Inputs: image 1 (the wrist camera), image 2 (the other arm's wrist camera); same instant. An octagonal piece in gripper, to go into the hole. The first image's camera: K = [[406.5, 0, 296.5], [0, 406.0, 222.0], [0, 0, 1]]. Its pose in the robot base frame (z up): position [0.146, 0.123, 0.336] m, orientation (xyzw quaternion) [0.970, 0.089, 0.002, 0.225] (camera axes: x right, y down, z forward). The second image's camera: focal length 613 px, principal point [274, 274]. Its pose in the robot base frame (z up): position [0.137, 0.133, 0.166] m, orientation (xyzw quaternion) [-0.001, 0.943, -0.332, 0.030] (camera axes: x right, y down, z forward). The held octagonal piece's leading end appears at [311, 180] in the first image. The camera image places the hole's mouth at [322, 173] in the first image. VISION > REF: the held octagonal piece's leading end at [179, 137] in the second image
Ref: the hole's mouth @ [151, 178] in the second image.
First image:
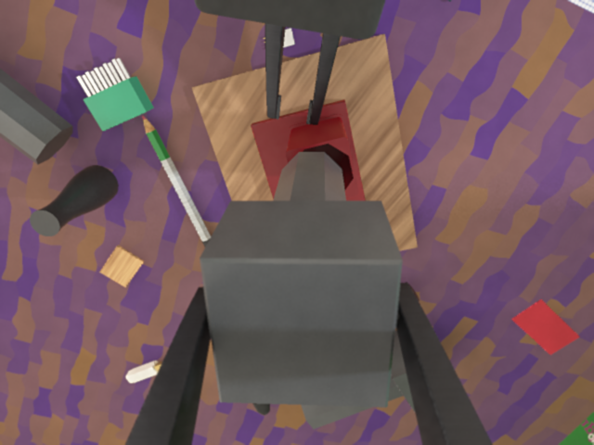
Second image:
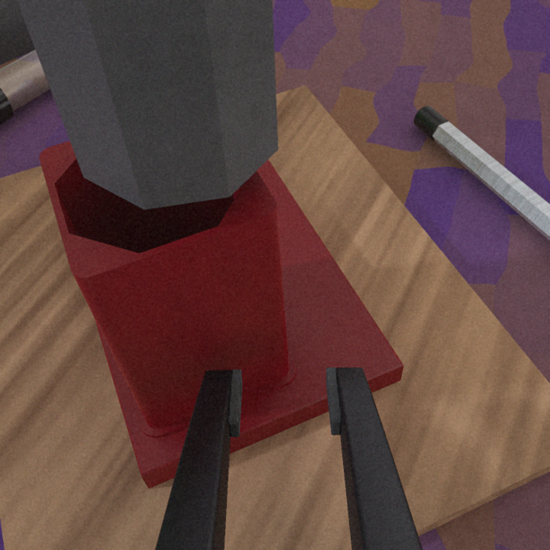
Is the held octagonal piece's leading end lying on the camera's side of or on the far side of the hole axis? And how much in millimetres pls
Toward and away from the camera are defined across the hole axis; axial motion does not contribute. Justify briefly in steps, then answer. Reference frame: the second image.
The second image: tip at [179, 137], hole at [151, 178]
The first image: tip at [311, 180], hole at [322, 173]
Let g be the gap along the axis, d the offset away from the second image's camera, and s the offset to the right in the second image
s ≈ 7.4 mm
In the second image it looks 6.5 mm out along the axis: 0.76 g + 0.65 d - 0.02 s = 6.5
In the first image it looks 3.9 mm out along the axis: 0.33 g + 0.94 d + 0.03 s = 3.9
Solving: g = 7.7 mm, d = 1.2 mm
Final answer: Far side, 1.2 mm

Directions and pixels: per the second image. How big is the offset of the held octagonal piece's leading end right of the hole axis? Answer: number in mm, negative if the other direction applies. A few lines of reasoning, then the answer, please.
Tip at [179, 137], hole at [151, 178]
Gap along the axis ≈ 7.7 mm
Pushed straight in, it lands at [185, 166]
Its miss has a component of 35.8 px right
Scale that way ≈ 4.82 px/mm
Offset = 35.8 / 4.82 = 7.4 mm
Final answer: +7.4
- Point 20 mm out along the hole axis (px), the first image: [323, 184]
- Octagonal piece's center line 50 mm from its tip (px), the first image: [309, 211]
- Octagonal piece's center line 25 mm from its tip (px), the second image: [155, 20]
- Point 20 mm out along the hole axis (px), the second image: [128, 96]
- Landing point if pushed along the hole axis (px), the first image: [311, 176]

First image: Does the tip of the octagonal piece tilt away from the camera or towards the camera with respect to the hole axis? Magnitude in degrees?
Away, 1 deg
